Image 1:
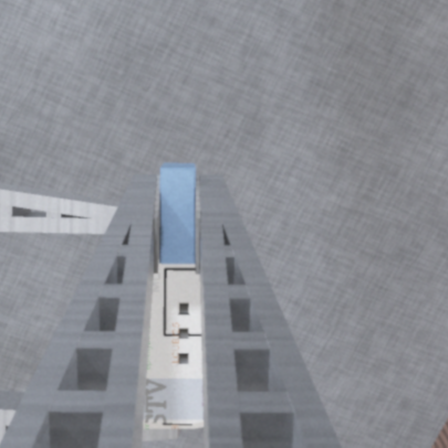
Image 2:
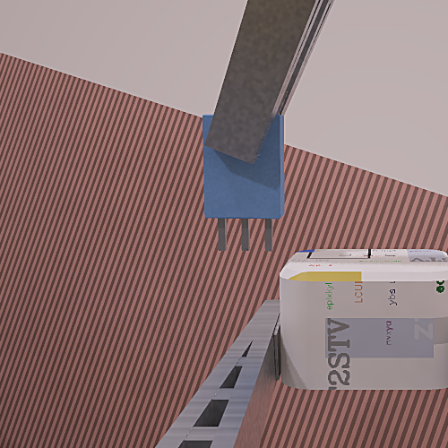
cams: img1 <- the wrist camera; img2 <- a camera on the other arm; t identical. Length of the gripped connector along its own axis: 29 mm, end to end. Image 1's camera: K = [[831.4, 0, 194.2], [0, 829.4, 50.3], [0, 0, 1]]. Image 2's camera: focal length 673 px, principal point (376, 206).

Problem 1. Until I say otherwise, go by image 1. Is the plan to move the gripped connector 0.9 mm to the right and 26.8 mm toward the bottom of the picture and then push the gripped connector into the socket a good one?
Yes. It's already straight, so go ahead.
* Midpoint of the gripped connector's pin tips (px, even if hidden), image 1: (179, 201)
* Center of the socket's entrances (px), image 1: (183, 333)
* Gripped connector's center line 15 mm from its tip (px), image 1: (178, 208)
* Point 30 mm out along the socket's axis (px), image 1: (183, 375)
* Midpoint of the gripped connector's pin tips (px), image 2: (245, 250)
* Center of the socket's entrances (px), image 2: (368, 254)
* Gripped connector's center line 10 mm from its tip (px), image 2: (245, 205)
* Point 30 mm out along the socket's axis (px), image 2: (367, 118)
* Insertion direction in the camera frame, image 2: [0.00, 0.99, 0.11]
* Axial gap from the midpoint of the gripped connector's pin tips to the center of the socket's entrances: 1.2 mm
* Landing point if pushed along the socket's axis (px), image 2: (246, 255)
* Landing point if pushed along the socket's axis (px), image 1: (179, 200)
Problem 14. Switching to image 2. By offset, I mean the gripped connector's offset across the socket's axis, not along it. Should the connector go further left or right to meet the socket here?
right
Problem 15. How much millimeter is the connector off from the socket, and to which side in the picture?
26.7 mm to the left
